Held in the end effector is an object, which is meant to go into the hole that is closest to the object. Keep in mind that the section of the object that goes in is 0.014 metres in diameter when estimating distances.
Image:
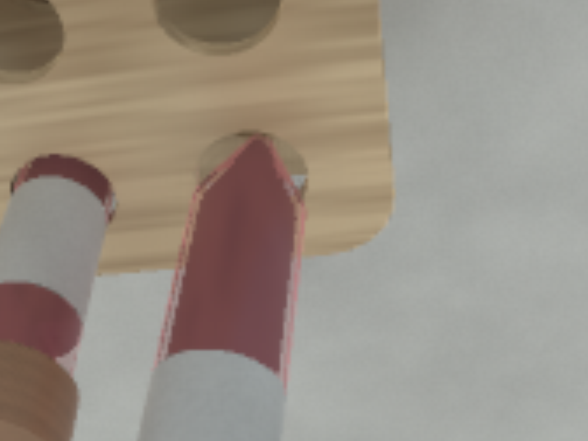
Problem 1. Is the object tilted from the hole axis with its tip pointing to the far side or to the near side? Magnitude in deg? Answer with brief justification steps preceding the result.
If it were straight, the object would be seen about 36° from end-on
It's seen about 40° from end-on
Its rear end leans 40 - 36 = 4° to the far side, so its tip points to the near side
So: Near side, 4 degrees
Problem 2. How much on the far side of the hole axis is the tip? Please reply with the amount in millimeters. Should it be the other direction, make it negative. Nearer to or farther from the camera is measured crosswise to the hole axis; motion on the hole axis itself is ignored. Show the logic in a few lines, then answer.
Tip at (260, 145), hole at (251, 177)
Gap along the axis ≈ 0.3 mm
Pushed straight in, it lands at (260, 143)
Its miss has a component of 34.5 px to the near side
Scale that way ≈ 5.99 px/mm
Offset = 34.5 / 5.99 = 5.8 mm
So: -5.8
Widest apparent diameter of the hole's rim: 113 px
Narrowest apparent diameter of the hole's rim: 89 px
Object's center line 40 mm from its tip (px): (217, 396)
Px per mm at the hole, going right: 7.4
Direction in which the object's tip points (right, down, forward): [0.06, -0.75, 0.66]
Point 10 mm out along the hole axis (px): (248, 226)
